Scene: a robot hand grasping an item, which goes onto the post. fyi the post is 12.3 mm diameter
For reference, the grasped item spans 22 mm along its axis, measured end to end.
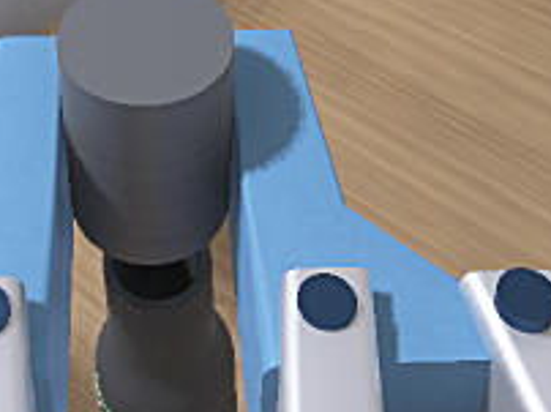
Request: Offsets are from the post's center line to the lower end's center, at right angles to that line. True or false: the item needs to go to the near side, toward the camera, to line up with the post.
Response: False

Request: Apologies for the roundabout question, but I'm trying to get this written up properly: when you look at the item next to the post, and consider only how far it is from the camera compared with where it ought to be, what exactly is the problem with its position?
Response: It's too close to the camera

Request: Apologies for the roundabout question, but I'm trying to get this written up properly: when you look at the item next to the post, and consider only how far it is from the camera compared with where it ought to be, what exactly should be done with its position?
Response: Move it farther from the camera

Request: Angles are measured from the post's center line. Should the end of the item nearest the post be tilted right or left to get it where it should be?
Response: right

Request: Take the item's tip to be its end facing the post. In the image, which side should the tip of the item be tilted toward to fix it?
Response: Right

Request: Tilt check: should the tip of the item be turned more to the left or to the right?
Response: right
